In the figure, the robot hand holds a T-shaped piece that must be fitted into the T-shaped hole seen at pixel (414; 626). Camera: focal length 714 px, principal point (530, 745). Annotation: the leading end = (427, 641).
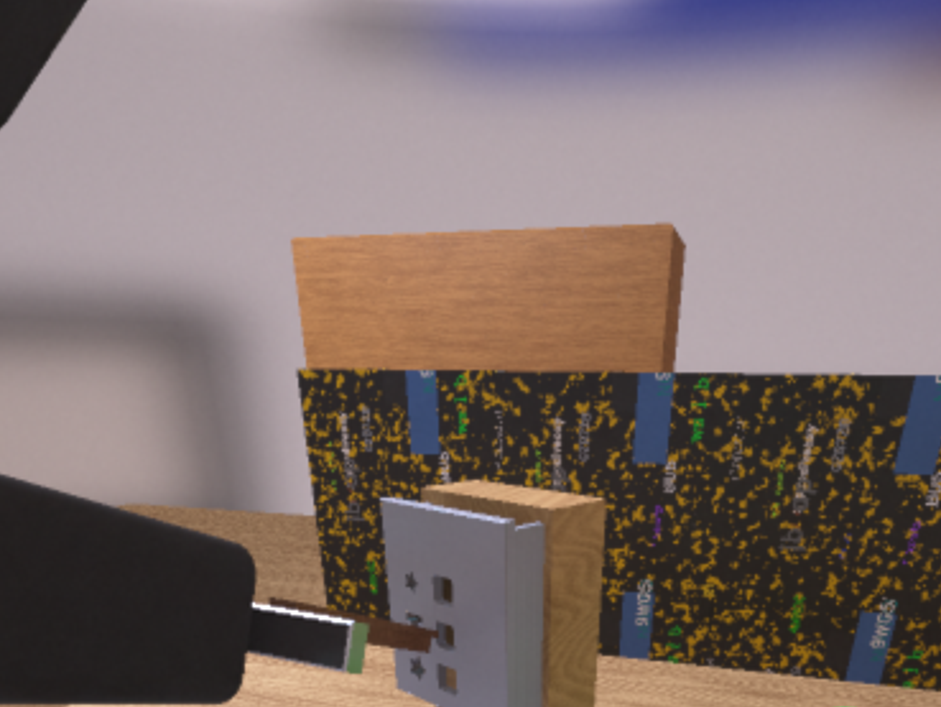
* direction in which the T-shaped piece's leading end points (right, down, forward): [0.34, -0.05, 0.94]
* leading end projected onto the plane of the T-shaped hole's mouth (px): (437, 637)
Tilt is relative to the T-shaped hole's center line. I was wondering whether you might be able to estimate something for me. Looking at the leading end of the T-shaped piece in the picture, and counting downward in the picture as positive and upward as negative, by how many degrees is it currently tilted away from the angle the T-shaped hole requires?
+13°
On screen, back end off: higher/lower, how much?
Higher, 13°
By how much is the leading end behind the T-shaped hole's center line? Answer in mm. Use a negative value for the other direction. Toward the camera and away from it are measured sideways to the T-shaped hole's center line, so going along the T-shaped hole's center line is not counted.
-11.9
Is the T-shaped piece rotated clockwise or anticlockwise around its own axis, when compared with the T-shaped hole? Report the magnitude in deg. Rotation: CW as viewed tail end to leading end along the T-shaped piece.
Hard to tell from this view: probably between 28 degrees clockwise and 17 degrees anticlockwise. A closer look or another angle would help.
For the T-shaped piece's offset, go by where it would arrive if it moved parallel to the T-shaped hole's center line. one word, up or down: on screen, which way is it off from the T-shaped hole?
down
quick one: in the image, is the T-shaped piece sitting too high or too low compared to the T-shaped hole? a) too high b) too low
b
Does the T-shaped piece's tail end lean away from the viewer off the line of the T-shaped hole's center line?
no
